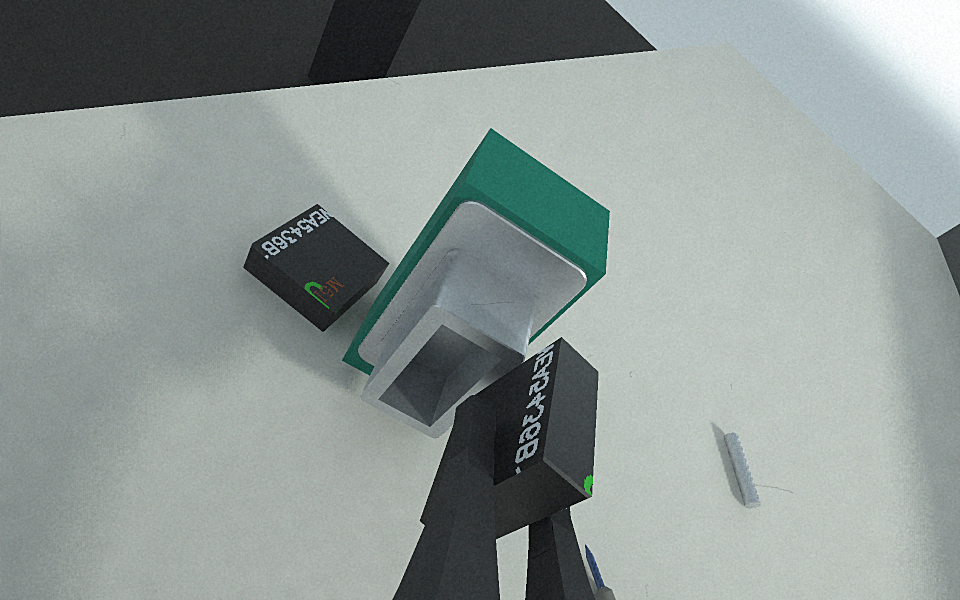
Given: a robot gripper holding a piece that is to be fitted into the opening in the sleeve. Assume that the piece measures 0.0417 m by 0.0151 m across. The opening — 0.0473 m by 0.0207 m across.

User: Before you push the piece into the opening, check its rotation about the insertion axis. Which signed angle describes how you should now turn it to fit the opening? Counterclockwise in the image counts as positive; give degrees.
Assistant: +10°
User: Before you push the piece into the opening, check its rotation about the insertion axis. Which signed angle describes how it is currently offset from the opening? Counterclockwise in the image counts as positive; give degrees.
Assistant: -10°
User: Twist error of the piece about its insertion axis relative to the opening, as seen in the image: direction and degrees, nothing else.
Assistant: clockwise 10°
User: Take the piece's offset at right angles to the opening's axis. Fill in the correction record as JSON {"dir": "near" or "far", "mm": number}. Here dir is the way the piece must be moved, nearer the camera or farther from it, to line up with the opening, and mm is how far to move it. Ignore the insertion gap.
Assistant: {"dir": "far", "mm": 14.8}
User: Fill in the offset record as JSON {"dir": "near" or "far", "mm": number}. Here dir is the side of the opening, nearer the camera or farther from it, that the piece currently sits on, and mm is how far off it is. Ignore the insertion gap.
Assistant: {"dir": "near", "mm": 14.8}
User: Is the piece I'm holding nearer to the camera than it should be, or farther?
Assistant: It's nearer than it should be.
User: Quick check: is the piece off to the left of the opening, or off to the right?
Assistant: It's off to the right.
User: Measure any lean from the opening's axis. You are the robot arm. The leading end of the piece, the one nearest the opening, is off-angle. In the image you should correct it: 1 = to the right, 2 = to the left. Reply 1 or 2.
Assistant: 2
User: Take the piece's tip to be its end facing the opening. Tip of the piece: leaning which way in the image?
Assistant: Right
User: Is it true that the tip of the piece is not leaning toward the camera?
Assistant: Yes
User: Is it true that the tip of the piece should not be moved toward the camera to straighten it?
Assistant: No
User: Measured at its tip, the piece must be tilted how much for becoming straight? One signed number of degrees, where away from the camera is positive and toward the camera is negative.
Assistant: -8°
